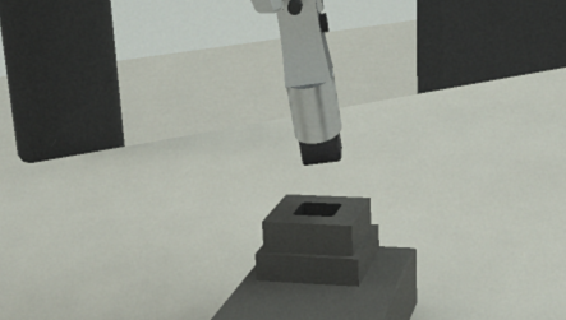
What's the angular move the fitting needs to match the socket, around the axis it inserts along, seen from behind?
11 degrees clockwise
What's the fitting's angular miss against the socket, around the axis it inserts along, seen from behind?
11 degrees counterclockwise
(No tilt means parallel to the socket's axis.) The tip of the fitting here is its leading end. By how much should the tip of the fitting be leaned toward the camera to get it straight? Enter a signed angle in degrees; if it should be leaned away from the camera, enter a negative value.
4°
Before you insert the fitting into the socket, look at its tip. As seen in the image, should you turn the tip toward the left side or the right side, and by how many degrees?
The left side, 7 degrees
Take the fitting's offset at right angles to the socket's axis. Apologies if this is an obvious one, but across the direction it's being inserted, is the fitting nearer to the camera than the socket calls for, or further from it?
nearer
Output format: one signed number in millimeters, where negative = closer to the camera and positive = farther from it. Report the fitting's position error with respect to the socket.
-3.2
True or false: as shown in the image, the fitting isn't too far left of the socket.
True
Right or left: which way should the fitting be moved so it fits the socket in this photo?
left
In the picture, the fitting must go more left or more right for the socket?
More left
